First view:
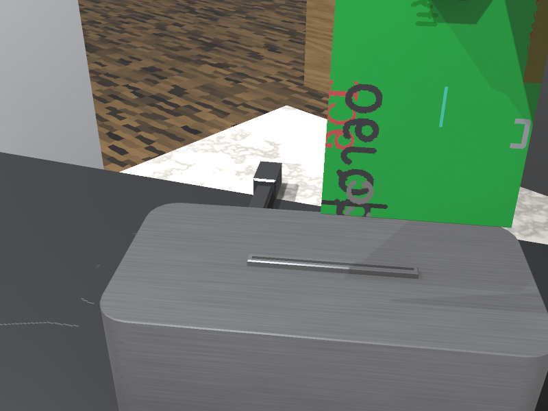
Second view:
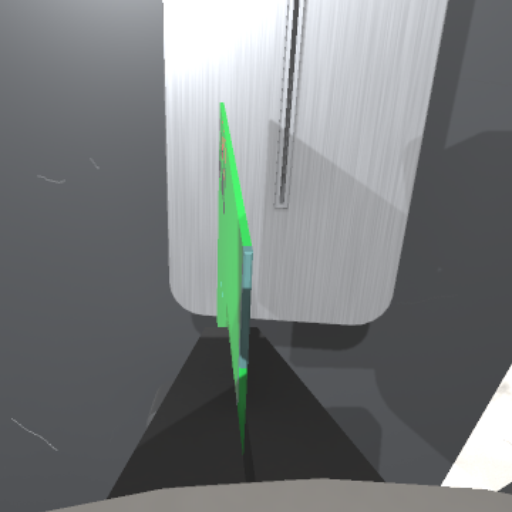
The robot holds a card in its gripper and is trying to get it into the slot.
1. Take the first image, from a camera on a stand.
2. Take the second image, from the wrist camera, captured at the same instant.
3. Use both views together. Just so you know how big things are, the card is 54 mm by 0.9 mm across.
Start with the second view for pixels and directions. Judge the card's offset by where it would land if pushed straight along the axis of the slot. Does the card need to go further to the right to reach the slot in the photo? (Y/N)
Y

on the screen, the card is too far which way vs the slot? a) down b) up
a

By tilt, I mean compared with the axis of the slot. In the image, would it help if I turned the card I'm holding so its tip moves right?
Yes

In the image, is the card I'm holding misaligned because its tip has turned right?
No
